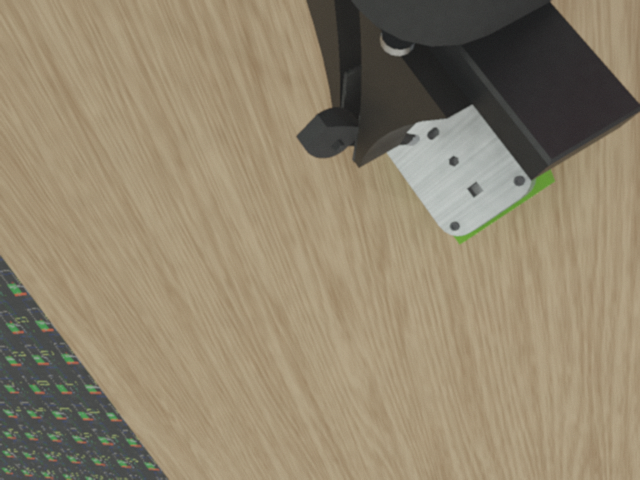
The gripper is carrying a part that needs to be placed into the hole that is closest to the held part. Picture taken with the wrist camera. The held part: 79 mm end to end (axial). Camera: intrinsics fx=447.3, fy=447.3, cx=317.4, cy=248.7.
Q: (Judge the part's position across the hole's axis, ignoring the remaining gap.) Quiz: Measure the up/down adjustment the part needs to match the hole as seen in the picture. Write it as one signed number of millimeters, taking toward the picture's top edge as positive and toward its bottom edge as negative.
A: +2.9 mm
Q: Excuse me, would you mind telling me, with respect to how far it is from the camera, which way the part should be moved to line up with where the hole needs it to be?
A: Nearer the camera
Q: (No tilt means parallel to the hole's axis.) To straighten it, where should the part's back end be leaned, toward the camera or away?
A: It should be leaned away from the camera.
